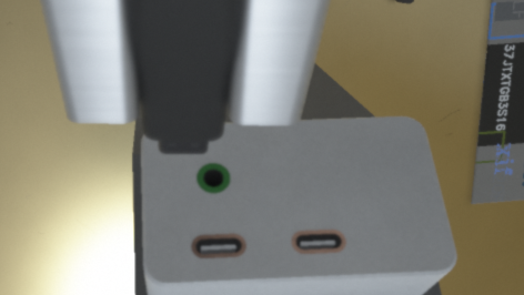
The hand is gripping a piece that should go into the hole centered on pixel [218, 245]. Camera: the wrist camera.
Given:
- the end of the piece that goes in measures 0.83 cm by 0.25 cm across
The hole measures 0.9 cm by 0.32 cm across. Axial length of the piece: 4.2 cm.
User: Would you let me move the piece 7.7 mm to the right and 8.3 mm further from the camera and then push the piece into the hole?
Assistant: No. That move goes the wrong way. Roll the piece 3 degrees anticlockwise, as seen from its tail end. Move the piece 7.7 mm to the right and 8.3 mm nearer to the camera. Then slide it straight in.

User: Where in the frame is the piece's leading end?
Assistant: [183, 148]

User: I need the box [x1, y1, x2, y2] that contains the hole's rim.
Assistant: [195, 237, 241, 254]

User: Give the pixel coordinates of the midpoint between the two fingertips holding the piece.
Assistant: [183, 103]

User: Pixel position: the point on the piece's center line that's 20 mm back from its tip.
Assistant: [184, 78]

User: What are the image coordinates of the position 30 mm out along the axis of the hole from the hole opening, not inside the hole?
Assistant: [229, 176]

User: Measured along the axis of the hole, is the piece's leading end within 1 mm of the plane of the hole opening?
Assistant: No

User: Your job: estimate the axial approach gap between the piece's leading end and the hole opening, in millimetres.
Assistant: 22.6

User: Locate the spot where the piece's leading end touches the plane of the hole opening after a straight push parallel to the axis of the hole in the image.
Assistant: [182, 203]
